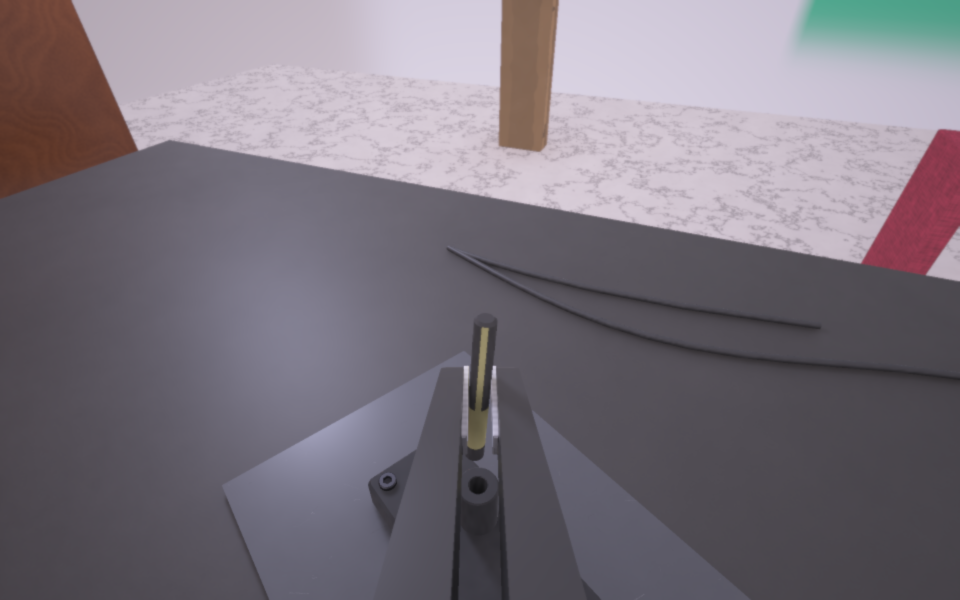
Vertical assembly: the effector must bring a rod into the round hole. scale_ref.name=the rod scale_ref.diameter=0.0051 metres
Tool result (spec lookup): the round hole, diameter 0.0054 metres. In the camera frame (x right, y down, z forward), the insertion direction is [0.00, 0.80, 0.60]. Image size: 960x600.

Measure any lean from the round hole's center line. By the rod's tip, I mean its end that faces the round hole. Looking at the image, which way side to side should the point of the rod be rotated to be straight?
Right
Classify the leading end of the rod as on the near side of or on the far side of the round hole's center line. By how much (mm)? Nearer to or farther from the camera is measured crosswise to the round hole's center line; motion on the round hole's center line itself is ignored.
Near side, 0.8 mm
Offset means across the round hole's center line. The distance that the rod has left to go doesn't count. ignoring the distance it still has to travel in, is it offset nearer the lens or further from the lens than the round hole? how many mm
nearer the lens, 0.8 mm
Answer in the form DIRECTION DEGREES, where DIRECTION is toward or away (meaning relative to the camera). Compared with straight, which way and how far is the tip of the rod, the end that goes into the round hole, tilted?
toward 4
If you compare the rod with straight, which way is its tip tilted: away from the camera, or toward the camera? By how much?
Toward the camera, 4 degrees
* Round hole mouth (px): [478, 485]
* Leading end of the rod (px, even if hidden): [474, 454]
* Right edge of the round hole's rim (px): [487, 484]
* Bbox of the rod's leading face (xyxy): [467, 449, 481, 460]
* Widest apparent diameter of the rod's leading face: 14 px
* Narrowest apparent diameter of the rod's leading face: 11 px
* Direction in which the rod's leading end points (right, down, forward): [-0.06, 0.83, 0.55]
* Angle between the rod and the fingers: 92°
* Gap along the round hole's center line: 15.6 mm
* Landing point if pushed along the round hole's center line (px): [474, 487]
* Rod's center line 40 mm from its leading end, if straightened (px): [472, 341]
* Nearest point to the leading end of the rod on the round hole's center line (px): [477, 452]
